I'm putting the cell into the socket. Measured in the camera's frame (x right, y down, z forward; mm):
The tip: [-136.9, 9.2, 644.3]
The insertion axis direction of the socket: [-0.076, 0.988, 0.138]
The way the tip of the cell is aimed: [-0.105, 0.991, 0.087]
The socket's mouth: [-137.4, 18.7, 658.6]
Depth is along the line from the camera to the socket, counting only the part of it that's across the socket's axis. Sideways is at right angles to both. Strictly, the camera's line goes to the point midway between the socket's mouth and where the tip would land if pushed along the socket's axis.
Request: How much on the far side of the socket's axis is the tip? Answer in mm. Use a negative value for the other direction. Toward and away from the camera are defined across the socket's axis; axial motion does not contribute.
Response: -12.5

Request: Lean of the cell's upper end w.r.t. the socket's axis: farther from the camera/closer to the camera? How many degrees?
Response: farther, 3°

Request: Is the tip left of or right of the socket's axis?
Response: left

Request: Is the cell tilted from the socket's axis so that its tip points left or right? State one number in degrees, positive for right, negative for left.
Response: -2
